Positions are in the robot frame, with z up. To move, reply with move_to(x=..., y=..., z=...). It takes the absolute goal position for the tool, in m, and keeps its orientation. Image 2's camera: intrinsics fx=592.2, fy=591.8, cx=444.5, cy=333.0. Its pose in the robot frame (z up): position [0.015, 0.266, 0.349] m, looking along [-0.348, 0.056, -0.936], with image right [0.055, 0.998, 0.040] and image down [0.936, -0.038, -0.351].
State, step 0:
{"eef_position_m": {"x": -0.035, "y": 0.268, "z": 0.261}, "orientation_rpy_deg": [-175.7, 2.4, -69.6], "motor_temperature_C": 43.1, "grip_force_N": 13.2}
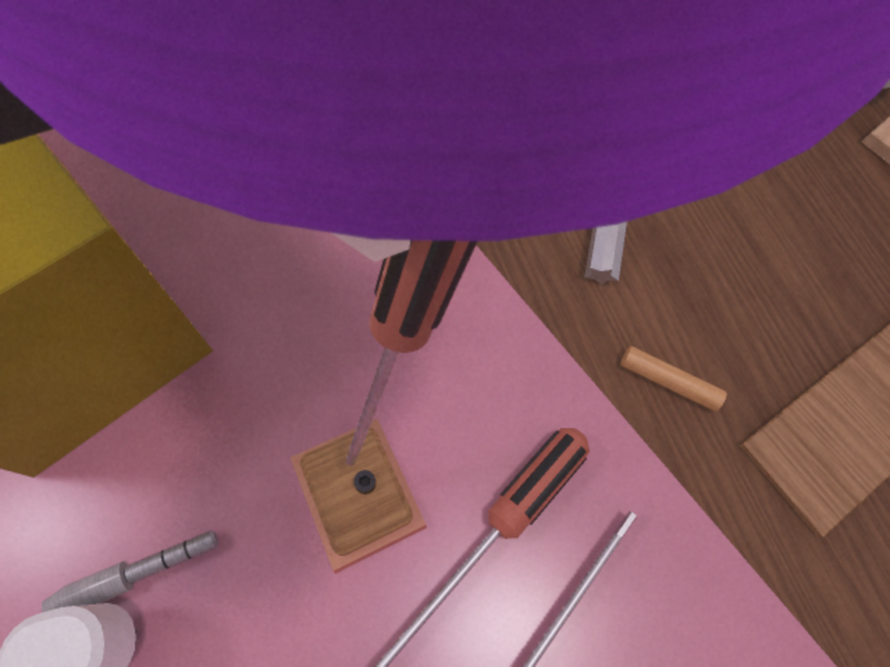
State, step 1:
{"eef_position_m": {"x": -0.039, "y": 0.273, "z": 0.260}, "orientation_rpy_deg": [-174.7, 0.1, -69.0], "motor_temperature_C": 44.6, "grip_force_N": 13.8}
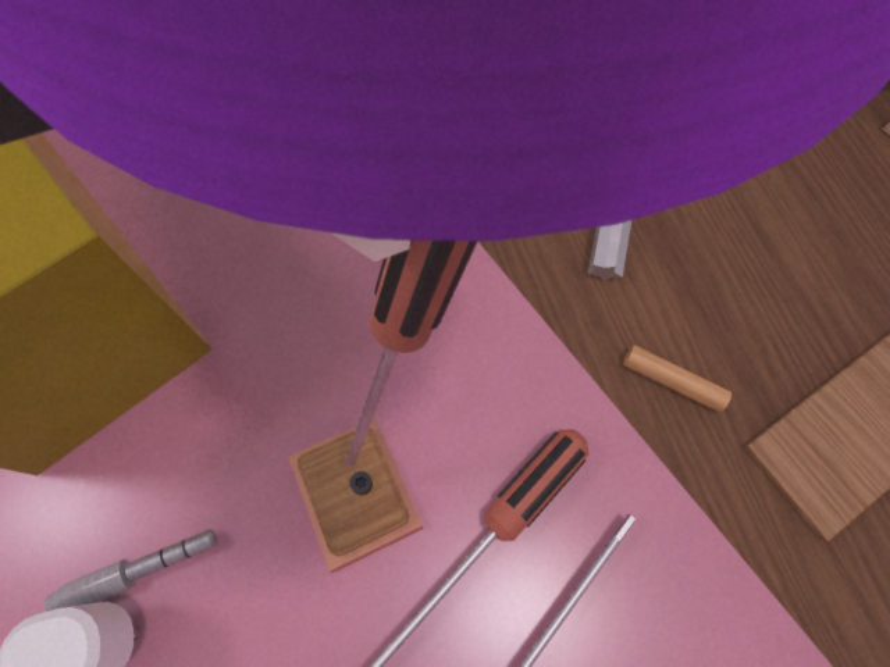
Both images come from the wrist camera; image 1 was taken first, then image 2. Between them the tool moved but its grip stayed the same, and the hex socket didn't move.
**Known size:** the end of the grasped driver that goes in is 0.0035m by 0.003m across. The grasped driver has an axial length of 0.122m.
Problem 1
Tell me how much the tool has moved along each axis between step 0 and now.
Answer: {"x": -0.004, "y": 0.005, "z": -0.001}
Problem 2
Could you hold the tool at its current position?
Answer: move_to(x=-0.039, y=0.273, z=0.260)
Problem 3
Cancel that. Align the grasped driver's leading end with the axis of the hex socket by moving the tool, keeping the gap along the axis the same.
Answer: move_to(x=-0.036, y=0.274, z=0.260)
